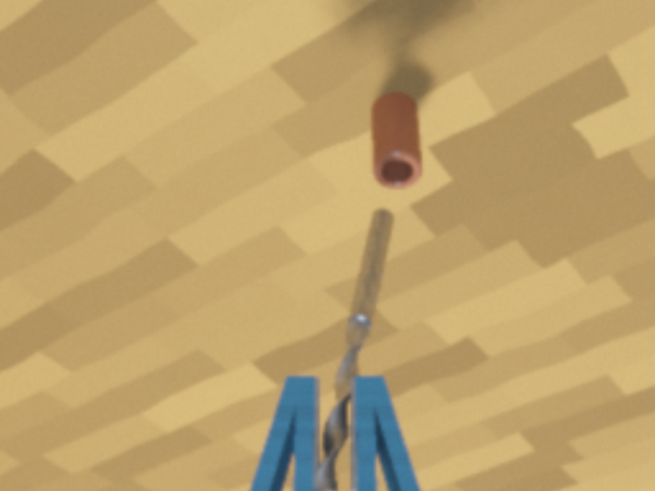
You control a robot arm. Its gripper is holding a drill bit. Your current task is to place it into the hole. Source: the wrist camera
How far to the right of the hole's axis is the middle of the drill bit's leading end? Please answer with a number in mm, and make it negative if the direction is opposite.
-2.5

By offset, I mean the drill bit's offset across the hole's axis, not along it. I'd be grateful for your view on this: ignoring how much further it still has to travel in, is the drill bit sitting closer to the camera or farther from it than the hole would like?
farther

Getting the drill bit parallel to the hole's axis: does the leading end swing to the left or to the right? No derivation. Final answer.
Left

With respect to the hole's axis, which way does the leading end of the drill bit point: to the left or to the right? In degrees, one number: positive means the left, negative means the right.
-10

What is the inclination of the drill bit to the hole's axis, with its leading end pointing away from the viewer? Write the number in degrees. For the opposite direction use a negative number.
1

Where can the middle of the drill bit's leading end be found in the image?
(383, 215)

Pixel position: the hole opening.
(397, 172)

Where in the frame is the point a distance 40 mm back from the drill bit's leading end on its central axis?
(337, 426)

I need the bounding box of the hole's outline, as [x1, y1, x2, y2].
[382, 160, 413, 184]

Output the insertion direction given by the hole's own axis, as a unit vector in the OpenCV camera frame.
[0.00, -0.78, 0.63]

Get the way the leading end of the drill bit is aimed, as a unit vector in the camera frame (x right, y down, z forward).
[0.18, -0.77, 0.62]

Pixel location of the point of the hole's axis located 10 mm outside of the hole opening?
(400, 218)

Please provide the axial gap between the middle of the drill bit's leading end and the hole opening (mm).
5.9 mm

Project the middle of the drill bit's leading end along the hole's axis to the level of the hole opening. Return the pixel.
(382, 188)

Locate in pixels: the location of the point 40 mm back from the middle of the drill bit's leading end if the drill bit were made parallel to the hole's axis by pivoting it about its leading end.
(392, 430)

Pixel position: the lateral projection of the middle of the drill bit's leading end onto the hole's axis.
(399, 199)
